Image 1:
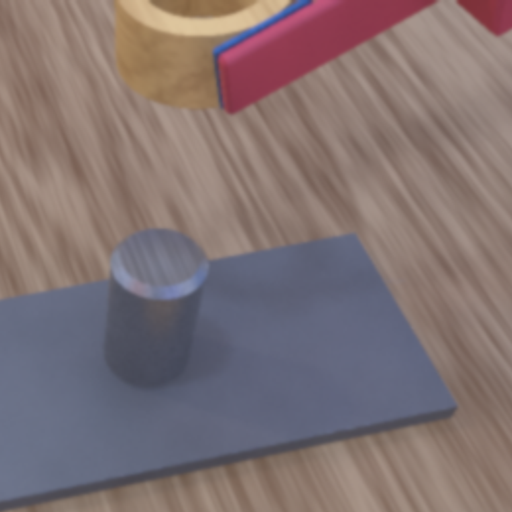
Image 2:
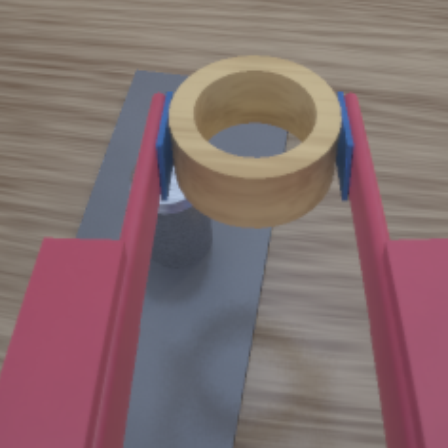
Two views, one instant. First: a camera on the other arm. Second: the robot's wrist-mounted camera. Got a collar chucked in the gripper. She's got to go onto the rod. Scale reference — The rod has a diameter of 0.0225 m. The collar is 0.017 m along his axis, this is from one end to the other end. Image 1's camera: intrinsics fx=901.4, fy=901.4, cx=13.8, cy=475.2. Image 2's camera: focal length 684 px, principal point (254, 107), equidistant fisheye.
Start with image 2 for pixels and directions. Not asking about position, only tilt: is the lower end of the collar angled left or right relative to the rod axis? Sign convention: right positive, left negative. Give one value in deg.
-1
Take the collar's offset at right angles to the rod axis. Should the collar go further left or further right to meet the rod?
left
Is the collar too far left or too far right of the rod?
right
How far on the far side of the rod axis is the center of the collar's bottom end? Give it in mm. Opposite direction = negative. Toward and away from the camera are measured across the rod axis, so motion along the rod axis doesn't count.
-21
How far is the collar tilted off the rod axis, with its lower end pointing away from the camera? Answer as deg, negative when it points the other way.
-5
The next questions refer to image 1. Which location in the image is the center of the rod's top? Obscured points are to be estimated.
(160, 256)
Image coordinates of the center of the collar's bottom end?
(200, 53)
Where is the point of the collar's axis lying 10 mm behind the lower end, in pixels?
(203, 10)
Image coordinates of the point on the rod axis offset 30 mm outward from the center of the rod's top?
(176, 147)
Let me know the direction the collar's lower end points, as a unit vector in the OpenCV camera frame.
[0.11, 0.50, 0.86]
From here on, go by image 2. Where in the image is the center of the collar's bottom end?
(254, 163)
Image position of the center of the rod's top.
(167, 176)
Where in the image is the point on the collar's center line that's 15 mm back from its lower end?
(255, 117)
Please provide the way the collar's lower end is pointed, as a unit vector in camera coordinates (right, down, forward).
[-0.01, 0.72, 0.70]
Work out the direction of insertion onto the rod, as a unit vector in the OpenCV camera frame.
[0.00, 0.66, 0.75]
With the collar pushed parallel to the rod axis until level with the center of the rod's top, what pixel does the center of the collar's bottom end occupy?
(254, 232)
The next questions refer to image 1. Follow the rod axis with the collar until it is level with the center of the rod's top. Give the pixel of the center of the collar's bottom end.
(182, 168)
